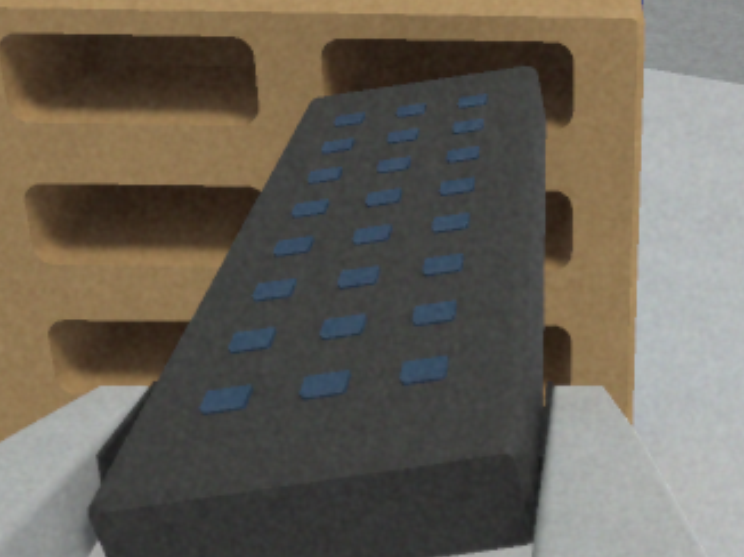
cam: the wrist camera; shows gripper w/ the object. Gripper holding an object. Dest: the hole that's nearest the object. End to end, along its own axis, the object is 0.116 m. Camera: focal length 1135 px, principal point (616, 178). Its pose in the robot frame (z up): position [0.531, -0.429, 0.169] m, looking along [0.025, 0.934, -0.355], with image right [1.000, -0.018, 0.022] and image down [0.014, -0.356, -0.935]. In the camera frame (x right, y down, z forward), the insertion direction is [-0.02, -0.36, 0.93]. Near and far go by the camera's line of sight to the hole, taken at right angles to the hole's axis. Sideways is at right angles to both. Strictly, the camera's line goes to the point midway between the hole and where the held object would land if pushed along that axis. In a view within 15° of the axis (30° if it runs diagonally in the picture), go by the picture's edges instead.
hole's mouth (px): (448, 85)
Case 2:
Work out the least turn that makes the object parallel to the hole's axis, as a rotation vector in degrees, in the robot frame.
[-4, 0, -2]
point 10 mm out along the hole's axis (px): (442, 100)
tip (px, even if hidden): (429, 113)
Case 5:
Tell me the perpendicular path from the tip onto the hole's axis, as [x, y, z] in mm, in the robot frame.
[3.8, 0.0, 5.4]
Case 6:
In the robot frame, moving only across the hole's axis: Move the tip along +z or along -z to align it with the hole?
+z
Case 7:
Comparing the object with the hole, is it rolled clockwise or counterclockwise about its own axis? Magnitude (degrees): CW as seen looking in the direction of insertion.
9 degrees counterclockwise
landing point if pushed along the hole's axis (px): (429, 111)
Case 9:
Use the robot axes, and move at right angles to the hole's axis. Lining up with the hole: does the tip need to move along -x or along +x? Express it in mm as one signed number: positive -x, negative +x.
-4
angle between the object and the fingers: 6 degrees
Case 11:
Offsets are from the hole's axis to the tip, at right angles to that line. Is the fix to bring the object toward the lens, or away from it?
Toward the lens, 7 mm.
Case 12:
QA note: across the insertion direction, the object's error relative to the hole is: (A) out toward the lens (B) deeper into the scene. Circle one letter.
B
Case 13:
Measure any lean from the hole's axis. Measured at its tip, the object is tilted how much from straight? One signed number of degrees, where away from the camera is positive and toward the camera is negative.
-2°
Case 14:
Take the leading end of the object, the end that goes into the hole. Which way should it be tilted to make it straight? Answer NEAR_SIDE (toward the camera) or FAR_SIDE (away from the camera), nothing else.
FAR_SIDE
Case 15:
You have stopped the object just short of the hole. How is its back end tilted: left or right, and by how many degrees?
Right, 3°
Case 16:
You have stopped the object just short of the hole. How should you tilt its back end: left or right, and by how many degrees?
Left, 3°
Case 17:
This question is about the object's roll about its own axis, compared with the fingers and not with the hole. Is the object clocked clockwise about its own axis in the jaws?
no
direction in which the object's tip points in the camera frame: [-0.05, -0.41, 0.91]
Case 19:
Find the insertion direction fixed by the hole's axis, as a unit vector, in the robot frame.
[0.00, 1.00, 0.00]
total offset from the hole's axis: 7 mm
